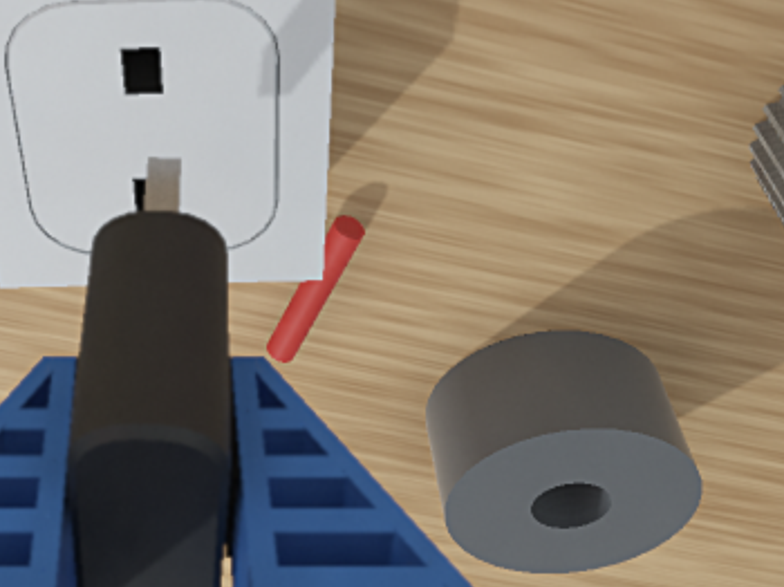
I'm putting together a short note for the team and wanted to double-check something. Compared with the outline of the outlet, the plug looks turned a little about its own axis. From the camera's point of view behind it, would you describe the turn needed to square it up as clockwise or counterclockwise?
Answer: Counterclockwise
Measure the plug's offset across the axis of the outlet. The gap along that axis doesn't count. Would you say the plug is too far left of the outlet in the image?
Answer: No
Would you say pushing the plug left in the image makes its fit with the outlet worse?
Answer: No
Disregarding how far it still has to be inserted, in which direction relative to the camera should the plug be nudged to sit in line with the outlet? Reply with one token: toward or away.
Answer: toward
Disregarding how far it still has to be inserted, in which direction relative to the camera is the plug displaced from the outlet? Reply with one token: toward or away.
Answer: away
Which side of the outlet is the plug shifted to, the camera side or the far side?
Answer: The far side, 3.4 mm.
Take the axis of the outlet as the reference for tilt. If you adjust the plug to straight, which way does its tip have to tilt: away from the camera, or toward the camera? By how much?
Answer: Away from the camera, 2 degrees
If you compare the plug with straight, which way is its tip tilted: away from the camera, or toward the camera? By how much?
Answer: Toward the camera, 2 degrees
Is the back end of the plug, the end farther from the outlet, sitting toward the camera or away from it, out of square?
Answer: Away from it
